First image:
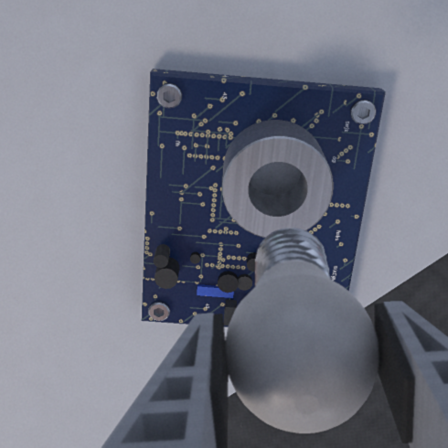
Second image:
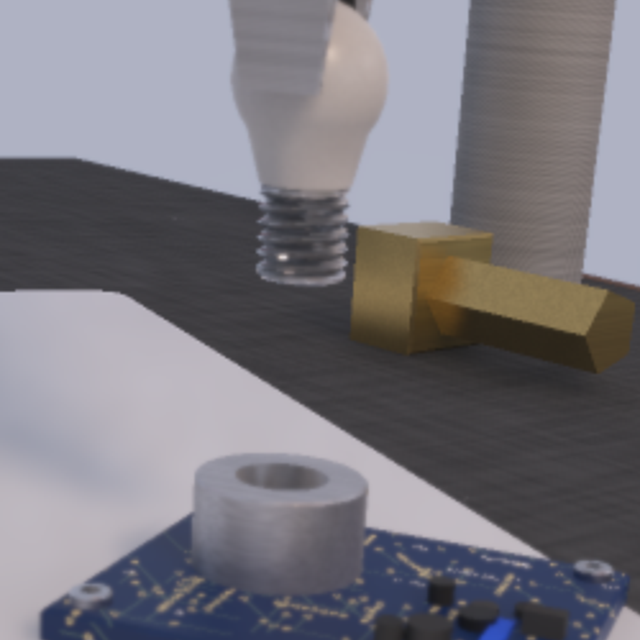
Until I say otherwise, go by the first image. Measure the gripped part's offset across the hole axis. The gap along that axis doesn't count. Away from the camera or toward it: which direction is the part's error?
Away from the camera.
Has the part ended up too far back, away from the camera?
Yes
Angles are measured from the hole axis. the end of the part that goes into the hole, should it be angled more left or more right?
left
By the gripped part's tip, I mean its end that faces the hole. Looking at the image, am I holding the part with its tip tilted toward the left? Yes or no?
No
